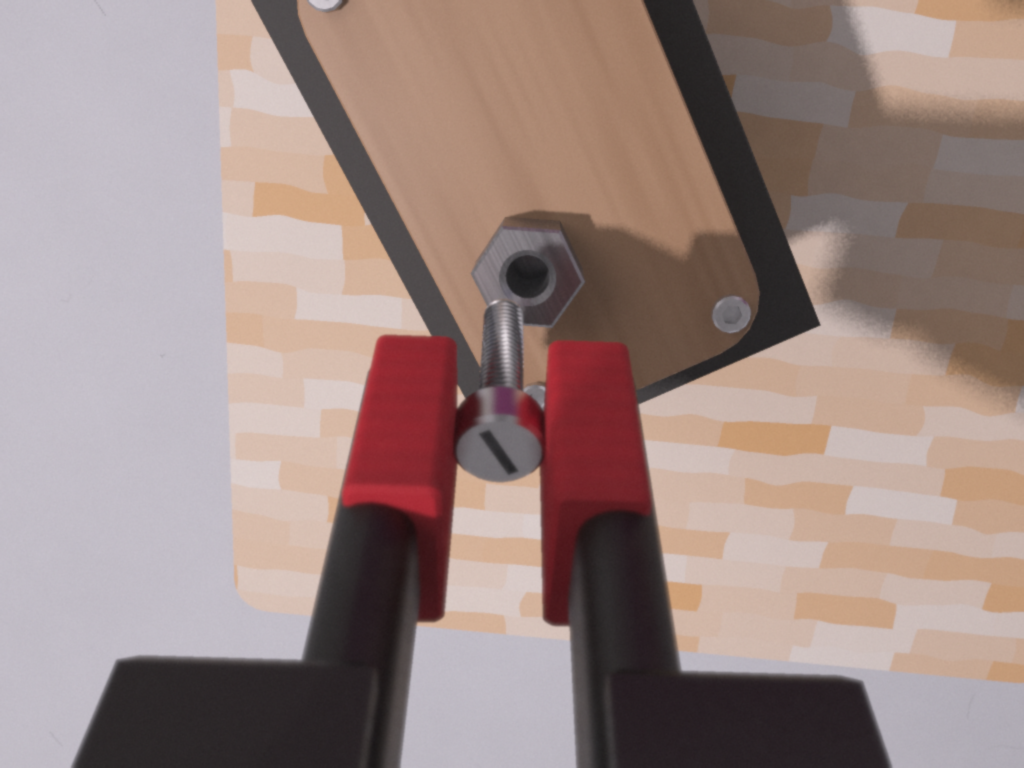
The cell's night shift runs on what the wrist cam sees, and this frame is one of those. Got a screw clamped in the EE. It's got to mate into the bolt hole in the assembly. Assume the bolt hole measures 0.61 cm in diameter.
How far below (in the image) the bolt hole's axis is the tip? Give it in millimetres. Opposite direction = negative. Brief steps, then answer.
Tip at (503, 314), bolt hole at (527, 278)
Gap along the axis ≈ 13.7 mm
Pushed straight in, it lands at (509, 290)
Its miss has a component of 12.0 px down in the image
Scale that way ≈ 7.14 px/mm
Offset = 12.0 / 7.14 = 1.7 mm
So: +1.7
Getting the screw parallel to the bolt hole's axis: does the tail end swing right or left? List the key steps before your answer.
Tip at (503, 314)
20 mm back along its center line: (500, 424)
If it were straight, that would be at (492, 364)
The difference has a component of 6.2 px right
At about 9.74 px/mm, that's 6.2 / 9.74 = 0.6 mm
Its tail end leans asin(0.6 / 20) = 2° that way, so its tip points left
So: left
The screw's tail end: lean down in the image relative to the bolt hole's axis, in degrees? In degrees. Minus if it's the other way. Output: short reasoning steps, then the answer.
Tip at (503, 314)
20 mm back along its center line: (500, 424)
If it were straight, that would be at (492, 364)
The difference has a component of 63.9 px down in the image
At about 9.18 px/mm, that's 63.9 / 9.18 = 7.0 mm
Its tail end leans asin(7.0 / 20) = 20° that way, so its tip points up in the image
So: +20
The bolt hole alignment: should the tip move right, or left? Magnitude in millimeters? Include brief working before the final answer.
Tip at (503, 314), bolt hole at (527, 278)
Gap along the axis ≈ 13.7 mm
Pushed straight in, it lands at (509, 290)
Its miss has a component of 18.3 px left
Scale that way ≈ 7.26 px/mm
Offset = 18.3 / 7.26 = 2.5 mm
So: right, 2.5 mm
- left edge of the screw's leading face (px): (483, 314)
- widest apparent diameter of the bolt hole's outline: 44 px
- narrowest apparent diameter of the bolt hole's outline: 43 px
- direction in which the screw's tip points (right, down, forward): [0.01, -0.63, 0.78]
